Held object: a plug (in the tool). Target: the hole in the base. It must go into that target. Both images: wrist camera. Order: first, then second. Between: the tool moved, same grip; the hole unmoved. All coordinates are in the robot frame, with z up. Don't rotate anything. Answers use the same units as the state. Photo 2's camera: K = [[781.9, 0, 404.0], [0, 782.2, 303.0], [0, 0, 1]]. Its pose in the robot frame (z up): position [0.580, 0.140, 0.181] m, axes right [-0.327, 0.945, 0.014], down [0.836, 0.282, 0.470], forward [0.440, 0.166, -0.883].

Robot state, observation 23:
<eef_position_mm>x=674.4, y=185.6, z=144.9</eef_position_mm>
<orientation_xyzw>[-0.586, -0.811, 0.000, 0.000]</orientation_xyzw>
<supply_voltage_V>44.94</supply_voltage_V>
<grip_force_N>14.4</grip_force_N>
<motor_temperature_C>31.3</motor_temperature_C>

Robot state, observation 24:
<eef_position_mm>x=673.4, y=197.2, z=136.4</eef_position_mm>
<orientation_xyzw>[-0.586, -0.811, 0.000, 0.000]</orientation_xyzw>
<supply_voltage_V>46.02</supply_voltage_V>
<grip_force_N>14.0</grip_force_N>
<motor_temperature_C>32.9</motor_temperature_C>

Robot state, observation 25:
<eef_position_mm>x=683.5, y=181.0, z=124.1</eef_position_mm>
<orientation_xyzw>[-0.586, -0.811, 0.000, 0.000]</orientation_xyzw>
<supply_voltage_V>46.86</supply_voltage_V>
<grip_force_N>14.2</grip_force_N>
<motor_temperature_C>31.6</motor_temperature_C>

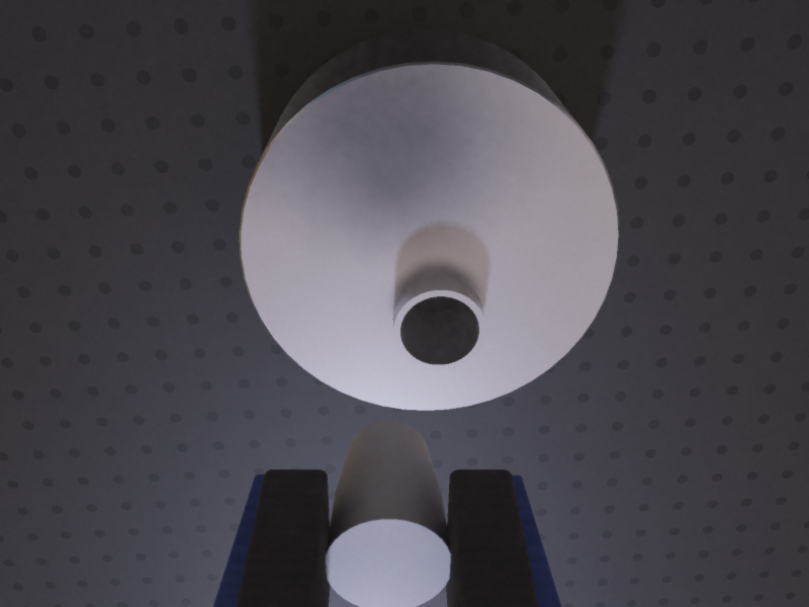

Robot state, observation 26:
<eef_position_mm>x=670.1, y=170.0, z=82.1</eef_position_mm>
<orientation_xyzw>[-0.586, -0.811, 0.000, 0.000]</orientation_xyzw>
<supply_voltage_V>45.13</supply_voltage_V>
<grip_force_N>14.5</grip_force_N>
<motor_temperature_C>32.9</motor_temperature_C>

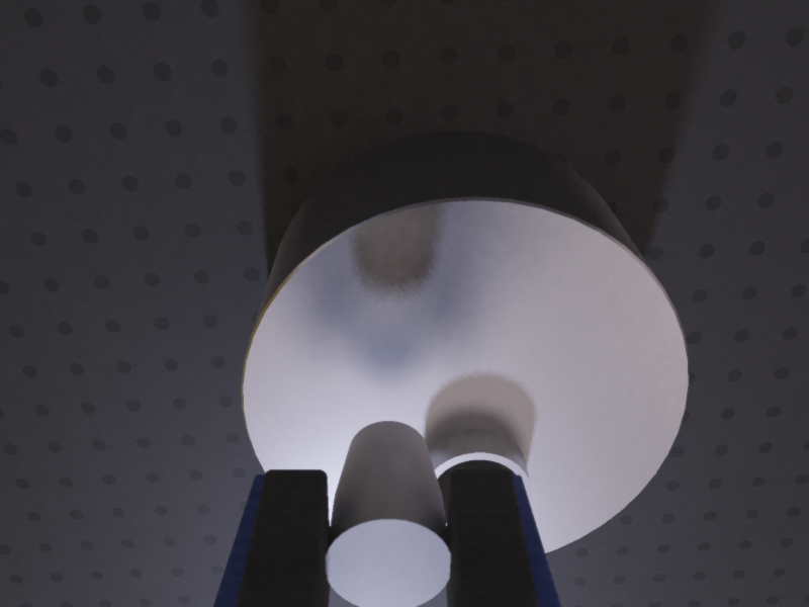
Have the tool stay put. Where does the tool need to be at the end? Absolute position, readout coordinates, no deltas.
x=670.1, y=170.0, z=82.1
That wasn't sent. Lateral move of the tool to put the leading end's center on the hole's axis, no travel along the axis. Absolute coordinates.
x=682.6, y=194.2, z=82.1
